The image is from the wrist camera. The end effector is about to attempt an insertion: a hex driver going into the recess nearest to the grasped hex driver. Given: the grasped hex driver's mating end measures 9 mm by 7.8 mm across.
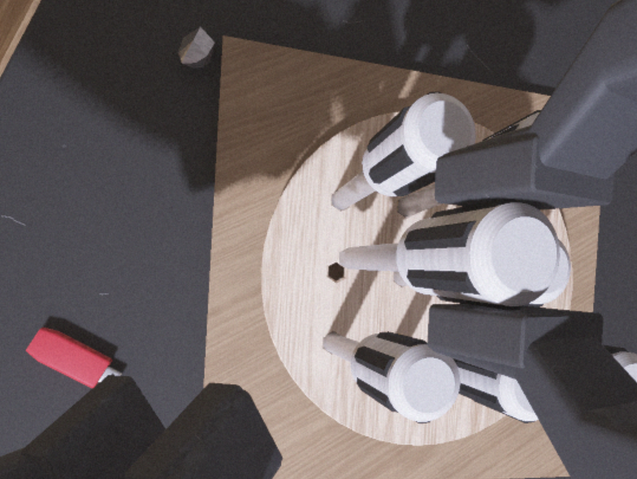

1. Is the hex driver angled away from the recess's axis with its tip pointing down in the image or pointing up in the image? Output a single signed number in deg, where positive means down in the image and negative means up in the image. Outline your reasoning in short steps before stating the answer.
Tip at (347, 258)
50 mm back along its center line: (388, 257)
If it were straight, that would be at (384, 250)
The difference has a component of 7.2 px down in the image
At about 3.05 px/mm, that's 7.2 / 3.05 = 2.4 mm
Its rear end leans asin(2.4 / 50) = 3° that way, so its tip points up in the image
Answer: -3
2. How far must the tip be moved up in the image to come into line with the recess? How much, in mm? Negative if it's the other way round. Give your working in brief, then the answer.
Tip at (347, 258), recess at (337, 271)
Gap along the axis ≈ 28.0 mm
Pushed straight in, it lands at (333, 261)
Its miss has a component of 9.9 px up in the image
Scale that way ≈ 2.15 px/mm
Offset = 9.9 / 2.15 = 4.6 mm
Answer: -4.6
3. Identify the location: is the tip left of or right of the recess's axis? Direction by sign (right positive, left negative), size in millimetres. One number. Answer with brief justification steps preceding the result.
Tip at (347, 258), recess at (337, 271)
Gap along the axis ≈ 28.0 mm
Pushed straight in, it lands at (333, 261)
Its miss has a component of 3.8 px left
Scale that way ≈ 2.09 px/mm
Offset = 3.8 / 2.09 = 1.8 mm
Answer: -1.8
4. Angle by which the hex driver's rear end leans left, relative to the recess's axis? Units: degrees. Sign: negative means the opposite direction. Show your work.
Tip at (347, 258)
50 mm back along its center line: (388, 257)
If it were straight, that would be at (384, 250)
The difference has a component of 3.9 px right
At about 2.89 px/mm, that's 3.9 / 2.89 = 1.3 mm
Its rear end leans asin(1.3 / 50) = 1° that way, so its tip points left
Answer: -1
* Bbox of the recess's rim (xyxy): [328, 261, 345, 280]
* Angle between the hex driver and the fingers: 17 degrees
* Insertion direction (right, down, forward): [-0.27, -0.03, 0.96]
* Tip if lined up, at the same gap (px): (352, 269)
